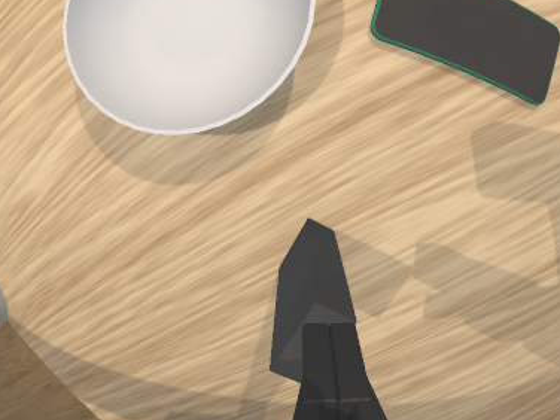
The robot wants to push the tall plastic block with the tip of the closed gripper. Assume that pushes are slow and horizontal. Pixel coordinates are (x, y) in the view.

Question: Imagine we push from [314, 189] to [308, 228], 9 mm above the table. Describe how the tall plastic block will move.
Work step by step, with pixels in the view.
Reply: In the view, it goes mostly down.
The center of mass is at [308, 287]. Projected to the push's height, it's at [306, 253].
The push's line passes through the center of mass.
Pushing down, through the center of mass, slides it with almost no turn.
Answer: It slides along with almost no turn.
